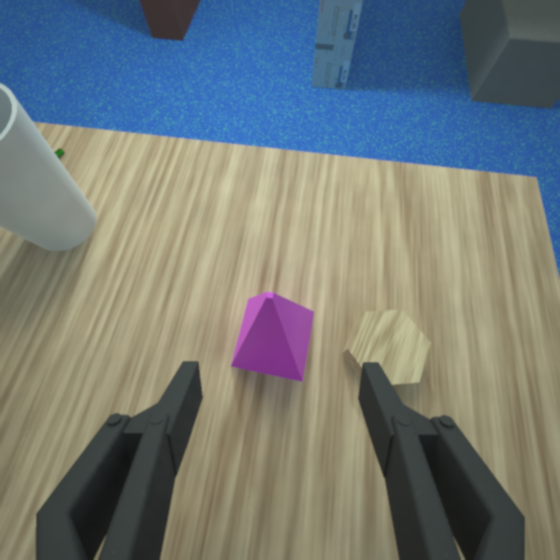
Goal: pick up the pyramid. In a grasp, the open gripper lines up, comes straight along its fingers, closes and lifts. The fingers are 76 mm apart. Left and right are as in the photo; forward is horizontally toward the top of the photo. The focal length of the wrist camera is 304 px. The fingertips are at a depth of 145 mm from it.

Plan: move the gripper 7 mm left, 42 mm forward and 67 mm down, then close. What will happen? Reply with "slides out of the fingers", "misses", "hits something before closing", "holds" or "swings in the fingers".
holds

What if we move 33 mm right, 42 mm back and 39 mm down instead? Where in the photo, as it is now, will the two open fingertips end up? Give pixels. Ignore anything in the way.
[271, 467] and [411, 468]

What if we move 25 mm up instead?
[186, 375] and [375, 376]

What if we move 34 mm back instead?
[193, 461] and [367, 462]

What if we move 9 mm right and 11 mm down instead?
[222, 382] and [371, 383]

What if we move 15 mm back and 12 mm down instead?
[203, 414] and [357, 415]

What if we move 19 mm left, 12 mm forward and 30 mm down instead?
[183, 363] and [313, 364]

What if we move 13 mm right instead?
[227, 380] and [386, 381]
